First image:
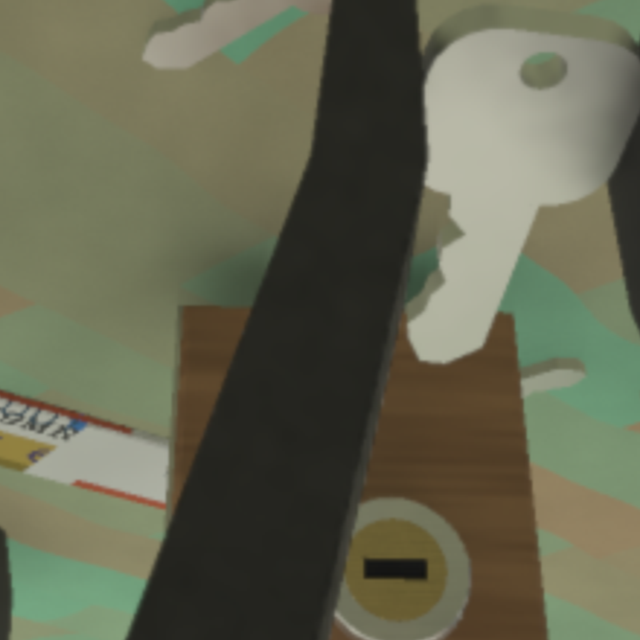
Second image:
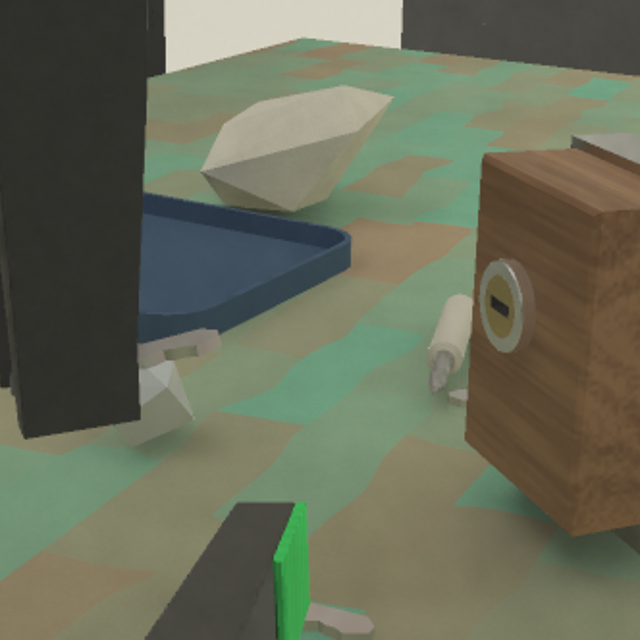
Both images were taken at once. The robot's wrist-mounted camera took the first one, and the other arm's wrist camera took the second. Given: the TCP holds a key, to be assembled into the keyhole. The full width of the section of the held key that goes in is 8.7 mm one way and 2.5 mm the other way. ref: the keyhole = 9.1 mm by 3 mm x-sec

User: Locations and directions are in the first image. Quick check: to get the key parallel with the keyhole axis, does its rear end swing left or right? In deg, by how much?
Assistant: left, 4.7 degrees

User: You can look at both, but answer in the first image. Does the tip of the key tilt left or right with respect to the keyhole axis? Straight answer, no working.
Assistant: left

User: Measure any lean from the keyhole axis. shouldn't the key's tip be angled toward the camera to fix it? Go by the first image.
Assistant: no

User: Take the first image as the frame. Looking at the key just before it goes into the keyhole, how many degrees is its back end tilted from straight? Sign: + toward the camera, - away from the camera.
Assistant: -14.8°

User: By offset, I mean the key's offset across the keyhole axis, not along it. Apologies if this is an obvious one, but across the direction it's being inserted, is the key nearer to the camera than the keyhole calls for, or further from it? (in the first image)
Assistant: nearer

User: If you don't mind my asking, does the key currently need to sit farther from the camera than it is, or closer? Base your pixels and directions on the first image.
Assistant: farther

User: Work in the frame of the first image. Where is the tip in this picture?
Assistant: x=431, y=352

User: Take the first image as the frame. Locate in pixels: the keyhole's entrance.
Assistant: x=395, y=569

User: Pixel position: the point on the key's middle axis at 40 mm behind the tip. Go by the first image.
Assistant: x=545, y=43

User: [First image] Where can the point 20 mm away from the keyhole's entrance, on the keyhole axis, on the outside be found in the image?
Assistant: x=408, y=516

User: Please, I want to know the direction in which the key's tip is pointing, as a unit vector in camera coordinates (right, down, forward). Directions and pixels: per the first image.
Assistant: [-0.15, 0.76, 0.64]

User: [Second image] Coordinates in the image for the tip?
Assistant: x=219, y=337

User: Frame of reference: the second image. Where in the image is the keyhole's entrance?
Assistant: x=499, y=306

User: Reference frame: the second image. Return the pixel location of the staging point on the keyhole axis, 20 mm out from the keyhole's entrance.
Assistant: x=420, y=315

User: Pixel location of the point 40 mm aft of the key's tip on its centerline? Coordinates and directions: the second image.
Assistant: x=23, y=389

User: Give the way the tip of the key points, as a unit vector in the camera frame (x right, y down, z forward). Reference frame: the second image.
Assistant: [0.94, -0.26, 0.23]

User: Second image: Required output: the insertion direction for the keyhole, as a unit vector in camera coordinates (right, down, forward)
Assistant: [0.89, -0.11, 0.45]

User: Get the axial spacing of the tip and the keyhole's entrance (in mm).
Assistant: 67 mm

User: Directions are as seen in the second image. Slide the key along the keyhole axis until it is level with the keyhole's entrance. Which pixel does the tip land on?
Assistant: x=503, y=308

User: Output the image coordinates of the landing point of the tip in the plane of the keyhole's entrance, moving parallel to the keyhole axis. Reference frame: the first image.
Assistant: x=380, y=571

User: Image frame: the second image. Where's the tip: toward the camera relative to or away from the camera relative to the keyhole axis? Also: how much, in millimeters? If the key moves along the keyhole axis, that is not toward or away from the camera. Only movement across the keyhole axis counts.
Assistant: toward, 2 mm

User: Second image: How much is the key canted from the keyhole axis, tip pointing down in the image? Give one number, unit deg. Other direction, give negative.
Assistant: -8.9

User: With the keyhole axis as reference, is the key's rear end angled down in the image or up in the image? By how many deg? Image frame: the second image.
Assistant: down, 8.9 degrees
